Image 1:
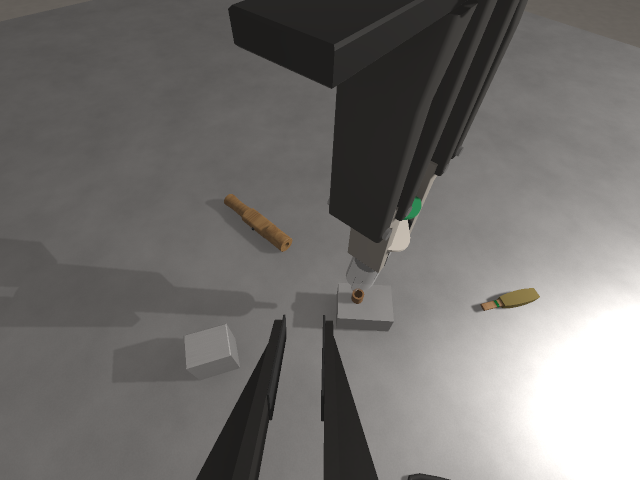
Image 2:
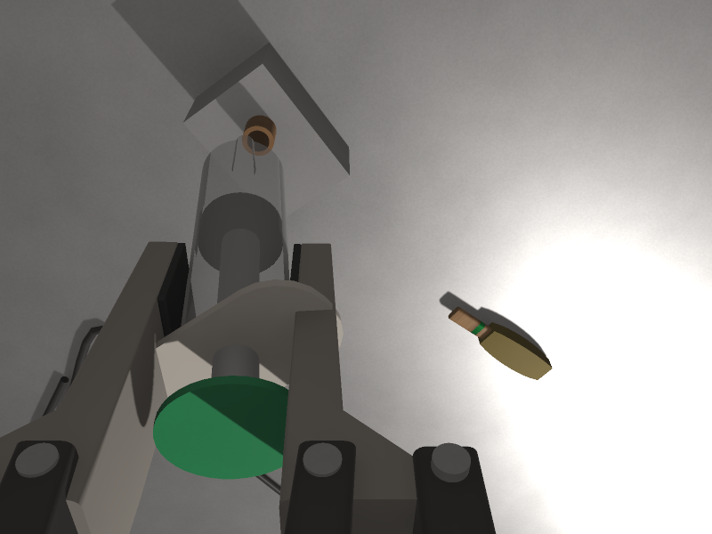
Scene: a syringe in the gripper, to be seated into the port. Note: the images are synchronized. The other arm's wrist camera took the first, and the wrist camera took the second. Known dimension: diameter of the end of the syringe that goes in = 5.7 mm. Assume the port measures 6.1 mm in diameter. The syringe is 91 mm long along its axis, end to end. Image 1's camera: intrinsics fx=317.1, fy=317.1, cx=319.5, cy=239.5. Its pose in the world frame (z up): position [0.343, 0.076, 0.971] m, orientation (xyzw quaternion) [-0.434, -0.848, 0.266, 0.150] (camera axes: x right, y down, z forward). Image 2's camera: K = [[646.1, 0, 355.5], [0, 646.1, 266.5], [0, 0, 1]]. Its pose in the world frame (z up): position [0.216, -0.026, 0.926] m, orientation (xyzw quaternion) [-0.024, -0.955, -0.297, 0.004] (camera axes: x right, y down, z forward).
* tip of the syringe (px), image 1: (354, 288)
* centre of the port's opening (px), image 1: (358, 293)
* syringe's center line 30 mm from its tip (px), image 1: (365, 266)
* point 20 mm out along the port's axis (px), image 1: (361, 280)
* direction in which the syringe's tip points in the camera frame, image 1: [-0.14, 0.59, 0.79]
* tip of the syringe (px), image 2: (244, 142)
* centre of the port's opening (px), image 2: (258, 141)
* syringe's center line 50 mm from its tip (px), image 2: (239, 264)
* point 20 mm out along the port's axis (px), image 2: (249, 174)
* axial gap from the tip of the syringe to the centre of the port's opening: 8.1 mm
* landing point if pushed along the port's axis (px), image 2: (248, 130)
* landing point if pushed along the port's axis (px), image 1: (353, 293)
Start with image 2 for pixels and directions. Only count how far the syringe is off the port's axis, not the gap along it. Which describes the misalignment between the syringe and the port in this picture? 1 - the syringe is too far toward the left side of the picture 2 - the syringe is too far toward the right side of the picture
1
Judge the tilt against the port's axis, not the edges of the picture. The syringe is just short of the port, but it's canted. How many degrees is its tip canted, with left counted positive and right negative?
+6°
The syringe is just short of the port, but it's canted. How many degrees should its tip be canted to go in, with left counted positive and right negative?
-6°
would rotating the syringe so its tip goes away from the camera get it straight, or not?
yes
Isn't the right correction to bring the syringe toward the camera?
No
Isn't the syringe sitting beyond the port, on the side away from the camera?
No
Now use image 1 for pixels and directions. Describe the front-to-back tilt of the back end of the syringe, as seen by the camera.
Leaning away from the camera
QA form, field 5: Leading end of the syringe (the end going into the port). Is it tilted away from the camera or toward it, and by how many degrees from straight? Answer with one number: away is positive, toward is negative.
-3°
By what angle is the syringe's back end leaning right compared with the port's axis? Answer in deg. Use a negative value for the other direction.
6
